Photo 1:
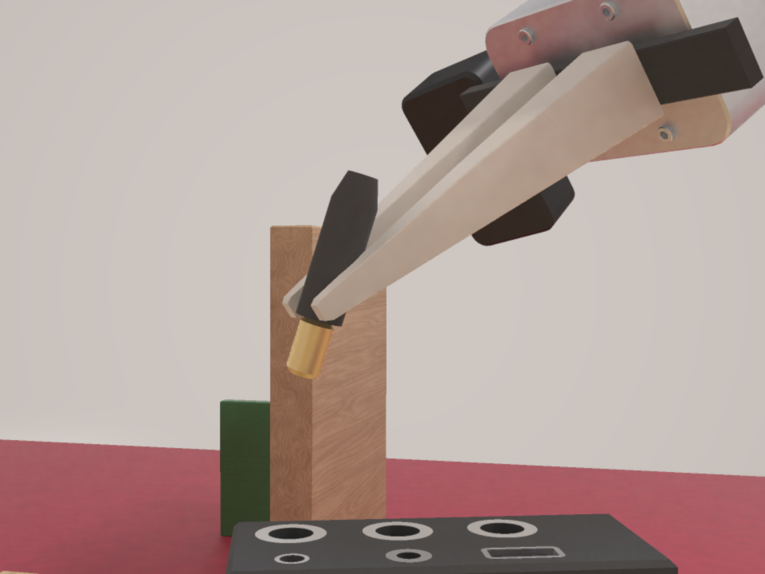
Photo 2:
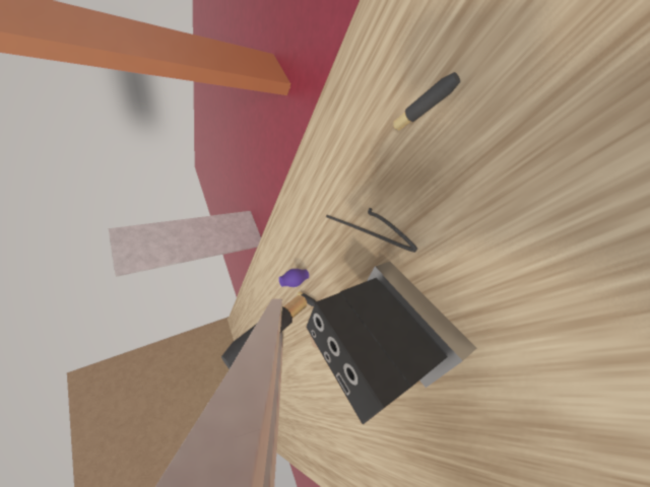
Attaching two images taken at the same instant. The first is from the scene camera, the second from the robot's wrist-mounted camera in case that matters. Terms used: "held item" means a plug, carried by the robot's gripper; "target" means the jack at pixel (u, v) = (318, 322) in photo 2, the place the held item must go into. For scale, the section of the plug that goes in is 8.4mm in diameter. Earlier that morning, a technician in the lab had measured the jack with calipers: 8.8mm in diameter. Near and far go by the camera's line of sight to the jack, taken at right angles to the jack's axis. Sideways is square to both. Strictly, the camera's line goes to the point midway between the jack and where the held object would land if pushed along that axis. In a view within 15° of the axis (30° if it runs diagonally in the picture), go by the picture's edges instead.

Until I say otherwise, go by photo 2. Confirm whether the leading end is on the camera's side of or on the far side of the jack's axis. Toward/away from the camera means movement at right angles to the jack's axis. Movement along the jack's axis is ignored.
Camera's side
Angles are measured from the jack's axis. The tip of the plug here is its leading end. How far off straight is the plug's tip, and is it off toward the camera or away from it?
4°, away from the camera
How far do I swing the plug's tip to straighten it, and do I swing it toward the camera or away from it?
4°, toward the camera
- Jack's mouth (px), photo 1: [290, 533]
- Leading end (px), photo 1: [301, 374]
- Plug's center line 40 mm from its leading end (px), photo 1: [350, 214]
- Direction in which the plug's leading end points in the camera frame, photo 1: [-0.30, 0.95, 0.05]
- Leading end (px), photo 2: [303, 300]
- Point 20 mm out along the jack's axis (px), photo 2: [295, 332]
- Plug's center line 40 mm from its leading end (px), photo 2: [244, 347]
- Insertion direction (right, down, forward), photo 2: [0.82, -0.19, 0.54]
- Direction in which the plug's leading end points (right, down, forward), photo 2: [0.65, -0.41, 0.64]
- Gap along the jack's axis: 25.8 mm
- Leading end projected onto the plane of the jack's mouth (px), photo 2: [337, 287]
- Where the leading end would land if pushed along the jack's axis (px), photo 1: [301, 482]
